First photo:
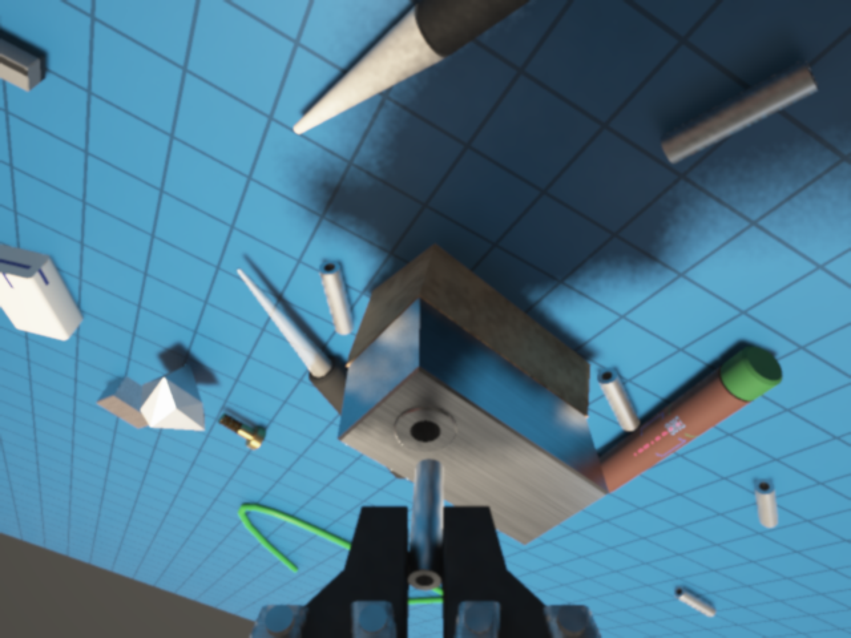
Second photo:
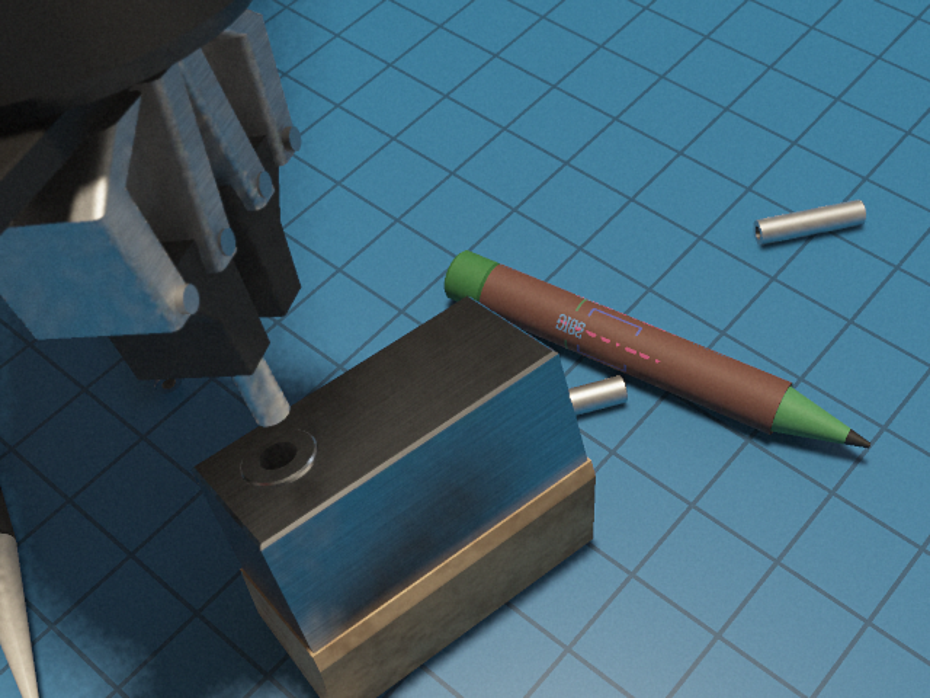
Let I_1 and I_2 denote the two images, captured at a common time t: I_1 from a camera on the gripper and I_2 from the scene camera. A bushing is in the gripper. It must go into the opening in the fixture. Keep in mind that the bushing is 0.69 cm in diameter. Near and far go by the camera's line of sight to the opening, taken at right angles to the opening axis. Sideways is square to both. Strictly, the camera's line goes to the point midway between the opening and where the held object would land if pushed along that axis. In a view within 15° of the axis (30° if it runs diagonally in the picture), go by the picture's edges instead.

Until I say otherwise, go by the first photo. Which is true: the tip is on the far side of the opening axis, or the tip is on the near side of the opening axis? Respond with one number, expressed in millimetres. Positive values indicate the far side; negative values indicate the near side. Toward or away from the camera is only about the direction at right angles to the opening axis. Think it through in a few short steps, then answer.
The first photo: tip at [429, 469], opening at [425, 431]
The second photo: tip at [272, 413], opening at [277, 455]
Let g be the gap along the axis, d the offset away from the first photo's camera, and s the offset to the right in the first photo
s ≈ 1.0 mm
In the first photo it looks 8.8 mm out along the axis: 0.72 g + 0.7 d = 8.8
In the second photo it looks 7.6 mm out along the axis: 0.8 g - 0.36 d + 0.48 s = 7.6
Solving: g = 10.0 mm, d = 2.3 mm
So: 2.3
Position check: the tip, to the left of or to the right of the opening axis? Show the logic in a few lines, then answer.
Tip at [429, 469], opening at [425, 431]
Gap along the axis ≈ 10.0 mm
Pushed straight in, it lands at [429, 438]
Its miss has a component of 4.0 px right
Scale that way ≈ 3.98 px/mm
Offset = 4.0 / 3.98 = 1.0 mm
So: Right
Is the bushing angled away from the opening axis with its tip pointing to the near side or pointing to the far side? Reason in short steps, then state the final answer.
Tip at [429, 469]
20 mm back along its center line: [426, 540]
If it were straight, that would be at [430, 543]
The difference has a component of 2.3 px to the near side
At about 2.85 px/mm, that's 2.3 / 2.85 = 0.8 mm
Its tail end leans asin(0.8 / 20) = 2° that way, so its tip points to the far side
So: Far side
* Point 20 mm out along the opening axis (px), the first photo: [425, 497]
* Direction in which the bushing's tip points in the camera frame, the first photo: [0.04, -0.54, 0.84]
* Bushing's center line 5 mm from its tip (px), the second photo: [262, 394]
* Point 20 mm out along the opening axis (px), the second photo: [241, 377]
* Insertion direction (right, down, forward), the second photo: [0.25, 0.77, 0.59]
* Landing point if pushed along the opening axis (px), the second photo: [290, 451]
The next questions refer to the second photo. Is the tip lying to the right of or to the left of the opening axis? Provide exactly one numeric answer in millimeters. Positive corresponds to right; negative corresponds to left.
2.5
